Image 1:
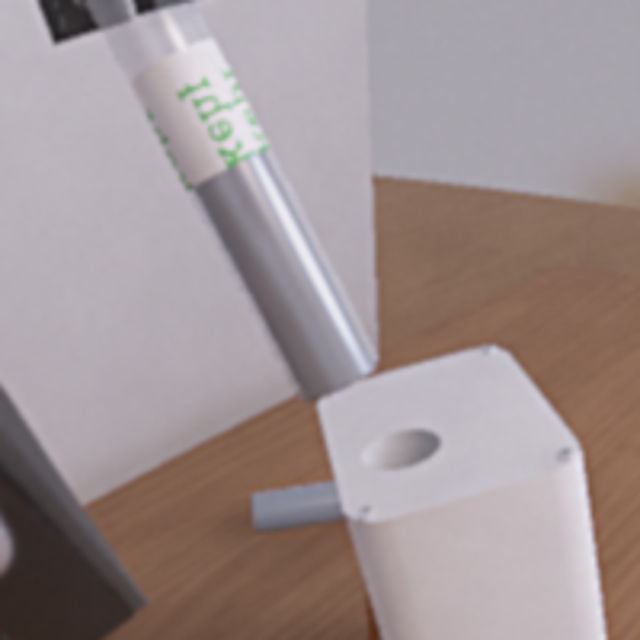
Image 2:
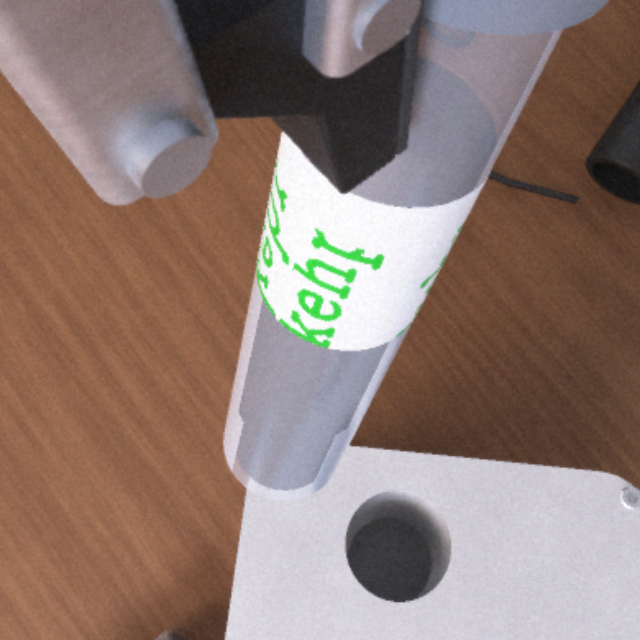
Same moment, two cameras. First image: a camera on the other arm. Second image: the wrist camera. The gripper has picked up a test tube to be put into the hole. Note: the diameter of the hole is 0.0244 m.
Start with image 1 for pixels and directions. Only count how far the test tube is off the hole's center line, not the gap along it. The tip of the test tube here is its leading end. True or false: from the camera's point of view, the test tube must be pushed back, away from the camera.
True

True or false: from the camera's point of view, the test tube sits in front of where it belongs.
True

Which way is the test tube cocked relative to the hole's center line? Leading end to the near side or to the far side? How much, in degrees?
10.1° to the near side

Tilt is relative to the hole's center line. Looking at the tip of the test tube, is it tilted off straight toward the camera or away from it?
Toward

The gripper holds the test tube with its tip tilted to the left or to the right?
The tip is tilted to the right.

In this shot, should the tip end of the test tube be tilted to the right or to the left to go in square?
It should be tilted to the left.
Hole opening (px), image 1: (401, 449)
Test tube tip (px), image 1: (339, 381)
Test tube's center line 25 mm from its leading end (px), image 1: (294, 296)
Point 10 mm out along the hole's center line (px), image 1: (394, 420)
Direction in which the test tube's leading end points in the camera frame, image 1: [0.44, 0.84, 0.33]
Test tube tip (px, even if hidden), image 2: (282, 444)
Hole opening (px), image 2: (398, 544)
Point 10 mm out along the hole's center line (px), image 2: (400, 540)
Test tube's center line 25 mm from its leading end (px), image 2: (301, 389)
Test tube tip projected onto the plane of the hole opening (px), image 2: (294, 475)
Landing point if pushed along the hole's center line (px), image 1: (373, 502)

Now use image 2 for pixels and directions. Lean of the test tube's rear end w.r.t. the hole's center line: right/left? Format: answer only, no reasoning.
Right

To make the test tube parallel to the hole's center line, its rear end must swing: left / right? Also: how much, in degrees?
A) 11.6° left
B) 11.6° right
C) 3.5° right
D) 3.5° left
A
